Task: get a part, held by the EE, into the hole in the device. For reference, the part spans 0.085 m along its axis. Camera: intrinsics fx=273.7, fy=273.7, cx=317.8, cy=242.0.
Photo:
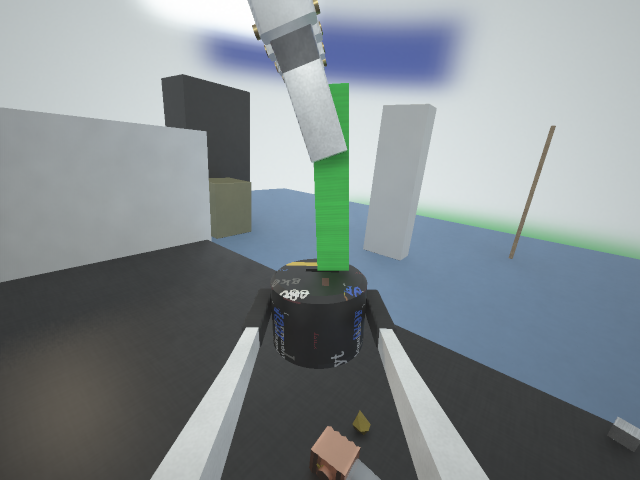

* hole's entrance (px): (322, 270)
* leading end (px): (333, 269)
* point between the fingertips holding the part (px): (329, 157)
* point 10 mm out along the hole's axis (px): (322, 252)
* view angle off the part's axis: 67 deg
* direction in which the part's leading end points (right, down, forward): [0.03, 0.96, 0.29]

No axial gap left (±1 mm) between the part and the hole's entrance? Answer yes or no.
yes
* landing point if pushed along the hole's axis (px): (333, 270)

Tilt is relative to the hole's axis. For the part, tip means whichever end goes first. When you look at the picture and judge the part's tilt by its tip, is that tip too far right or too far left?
The tip is too far right.

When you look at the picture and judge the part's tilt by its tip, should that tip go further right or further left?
The tip should go further left.

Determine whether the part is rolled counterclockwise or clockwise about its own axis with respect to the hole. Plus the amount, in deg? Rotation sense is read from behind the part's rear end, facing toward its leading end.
clockwise, 2 deg

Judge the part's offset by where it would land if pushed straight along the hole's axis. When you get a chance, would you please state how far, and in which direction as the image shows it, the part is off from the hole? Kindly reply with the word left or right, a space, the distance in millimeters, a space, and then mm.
right 5.6 mm

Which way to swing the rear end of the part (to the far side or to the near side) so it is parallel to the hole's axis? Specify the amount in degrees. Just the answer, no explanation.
near side, 1 deg
